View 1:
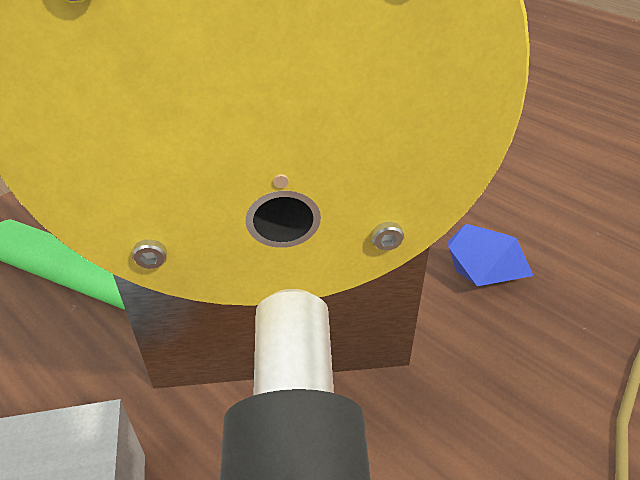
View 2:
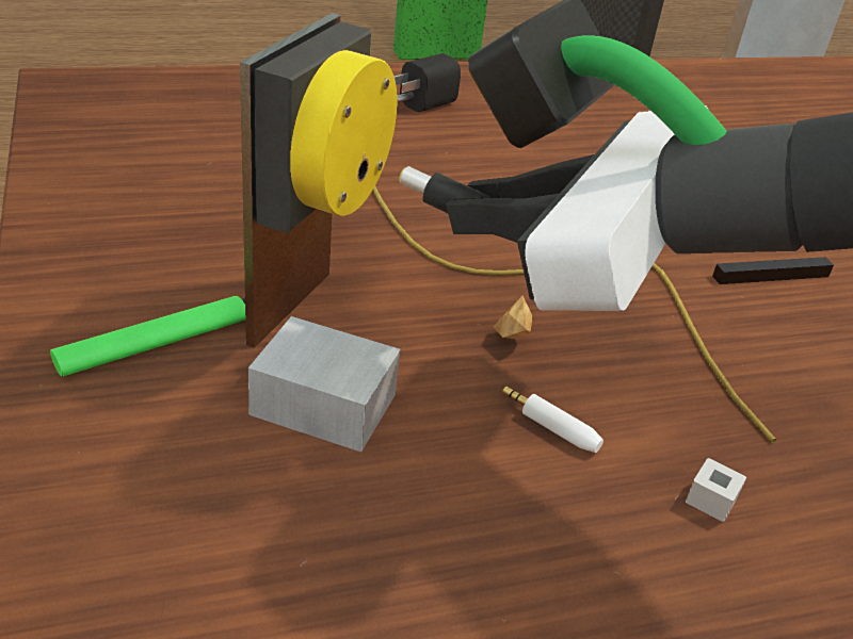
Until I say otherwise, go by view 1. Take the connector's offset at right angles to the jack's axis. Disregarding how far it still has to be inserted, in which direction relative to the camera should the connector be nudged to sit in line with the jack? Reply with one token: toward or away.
away
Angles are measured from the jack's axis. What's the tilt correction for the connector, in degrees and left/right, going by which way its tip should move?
3° left
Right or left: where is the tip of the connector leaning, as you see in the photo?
right
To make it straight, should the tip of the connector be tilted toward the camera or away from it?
The tip should be tilted 7° away from the camera.
